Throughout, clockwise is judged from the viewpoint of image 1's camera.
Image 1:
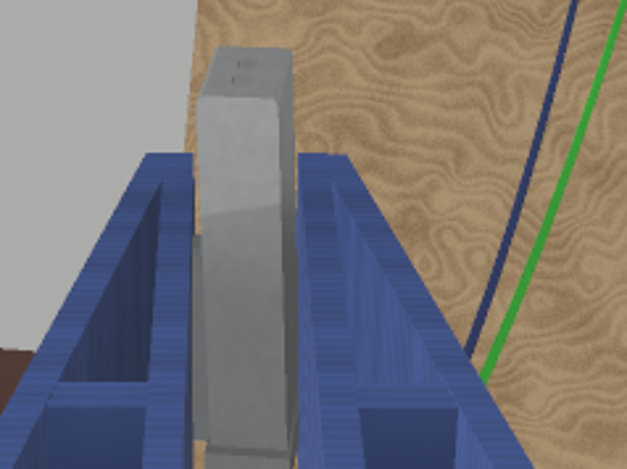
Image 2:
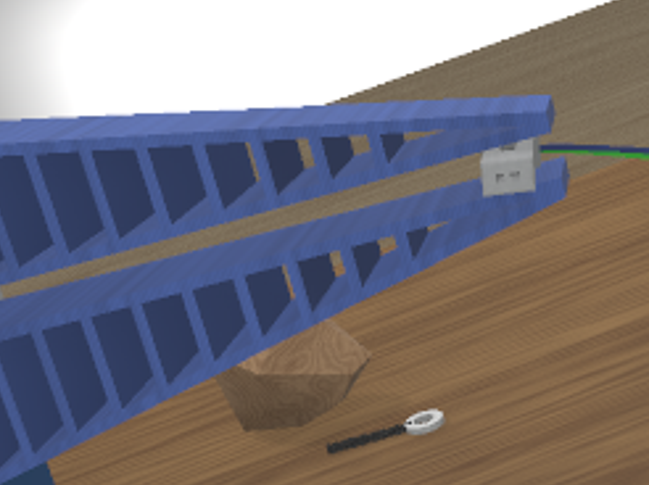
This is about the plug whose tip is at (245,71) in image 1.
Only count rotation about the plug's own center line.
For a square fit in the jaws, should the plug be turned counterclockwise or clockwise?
Counterclockwise
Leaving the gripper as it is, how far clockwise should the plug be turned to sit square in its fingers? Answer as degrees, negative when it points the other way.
-8.4
